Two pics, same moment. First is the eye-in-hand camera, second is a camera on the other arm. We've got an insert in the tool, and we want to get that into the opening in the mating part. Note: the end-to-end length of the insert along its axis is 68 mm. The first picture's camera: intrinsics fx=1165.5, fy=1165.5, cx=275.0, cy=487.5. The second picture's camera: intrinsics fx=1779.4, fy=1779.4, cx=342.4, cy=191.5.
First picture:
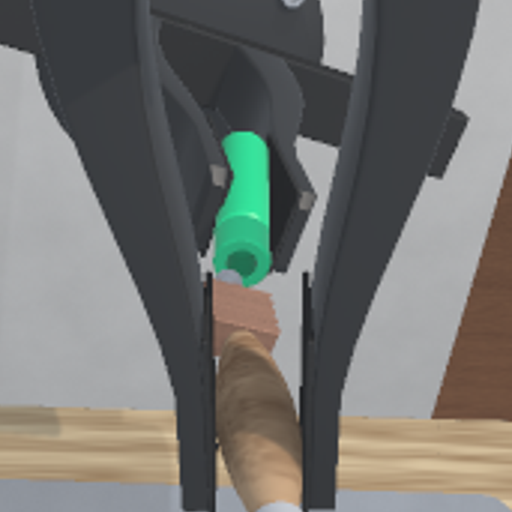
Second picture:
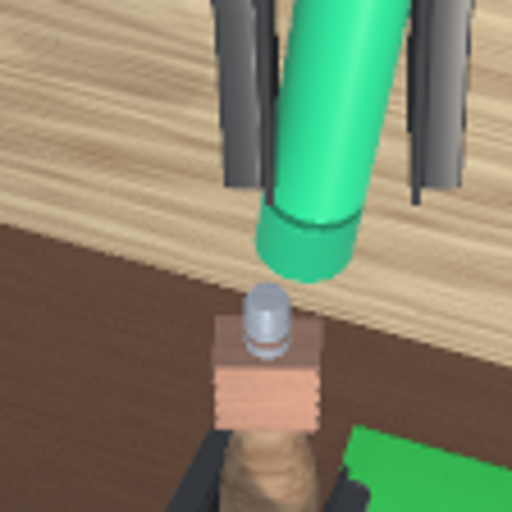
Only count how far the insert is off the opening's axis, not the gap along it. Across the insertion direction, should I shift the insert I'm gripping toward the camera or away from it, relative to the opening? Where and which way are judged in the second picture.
I should shift it away from the camera.
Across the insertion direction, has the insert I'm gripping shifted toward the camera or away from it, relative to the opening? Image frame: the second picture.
It has shifted toward the camera.
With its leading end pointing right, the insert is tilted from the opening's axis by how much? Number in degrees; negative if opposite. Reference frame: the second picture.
-6.9
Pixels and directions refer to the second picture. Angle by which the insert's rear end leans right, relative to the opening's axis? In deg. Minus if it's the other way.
+6.9
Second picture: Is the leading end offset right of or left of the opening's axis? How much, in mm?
left, 2.2 mm
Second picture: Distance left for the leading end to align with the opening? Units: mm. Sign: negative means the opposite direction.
-2.2
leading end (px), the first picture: [227, 279]
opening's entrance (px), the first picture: [241, 264]
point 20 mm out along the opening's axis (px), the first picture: [240, 343]
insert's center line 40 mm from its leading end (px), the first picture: [265, 464]
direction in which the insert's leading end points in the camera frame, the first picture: [-0.14, -0.66, 0.74]
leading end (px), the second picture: [267, 297]
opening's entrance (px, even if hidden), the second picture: [303, 246]
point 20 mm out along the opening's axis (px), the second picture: [276, 382]
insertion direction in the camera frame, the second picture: [0.14, -0.65, -0.75]
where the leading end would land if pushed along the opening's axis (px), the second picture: [275, 249]
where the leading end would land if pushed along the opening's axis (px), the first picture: [228, 255]
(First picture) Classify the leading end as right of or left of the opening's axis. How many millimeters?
left, 2.0 mm
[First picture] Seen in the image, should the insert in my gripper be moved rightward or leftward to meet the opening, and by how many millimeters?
Rightward, 2.0 mm
